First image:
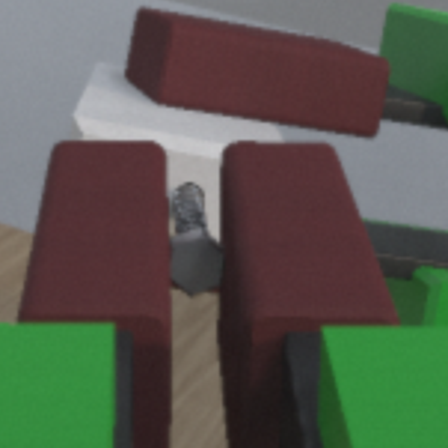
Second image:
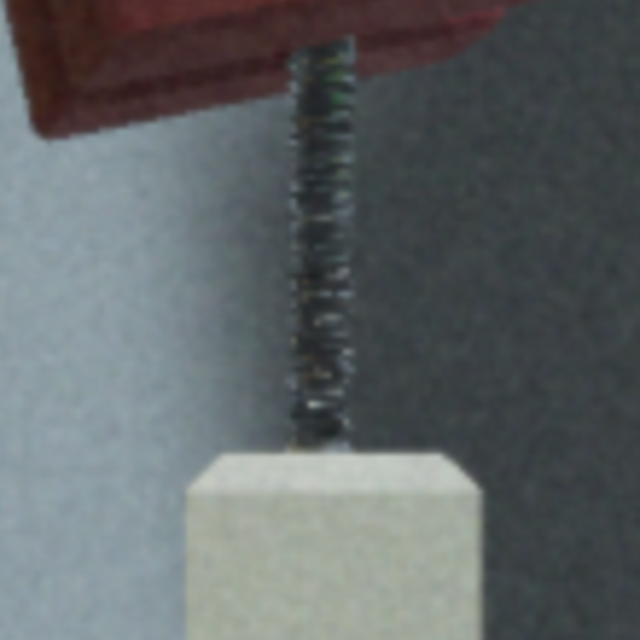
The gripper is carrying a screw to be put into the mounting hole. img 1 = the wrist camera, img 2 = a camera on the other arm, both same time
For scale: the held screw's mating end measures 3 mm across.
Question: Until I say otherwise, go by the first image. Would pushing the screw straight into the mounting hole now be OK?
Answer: Yes. It's lined up and straight, so guide it straight in.
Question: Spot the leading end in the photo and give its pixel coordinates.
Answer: (188, 198)
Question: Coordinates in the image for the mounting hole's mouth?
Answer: (189, 198)
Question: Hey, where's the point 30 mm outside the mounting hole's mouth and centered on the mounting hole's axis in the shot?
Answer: (199, 282)
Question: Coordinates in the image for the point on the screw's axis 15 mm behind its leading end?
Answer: (192, 232)
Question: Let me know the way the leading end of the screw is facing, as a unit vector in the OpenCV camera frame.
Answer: [0.02, 0.00, 1.00]
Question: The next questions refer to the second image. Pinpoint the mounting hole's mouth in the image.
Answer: (316, 458)
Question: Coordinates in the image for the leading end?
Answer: (317, 454)
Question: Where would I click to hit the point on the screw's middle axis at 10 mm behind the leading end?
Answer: (320, 216)
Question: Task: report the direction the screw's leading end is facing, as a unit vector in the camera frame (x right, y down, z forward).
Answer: [-0.01, 1.00, 0.03]
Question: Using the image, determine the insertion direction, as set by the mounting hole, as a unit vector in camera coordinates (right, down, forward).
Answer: [0.00, 1.00, 0.04]
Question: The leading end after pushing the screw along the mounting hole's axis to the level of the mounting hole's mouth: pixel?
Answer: (317, 458)
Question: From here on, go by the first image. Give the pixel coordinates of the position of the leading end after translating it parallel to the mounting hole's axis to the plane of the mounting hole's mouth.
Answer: (187, 198)
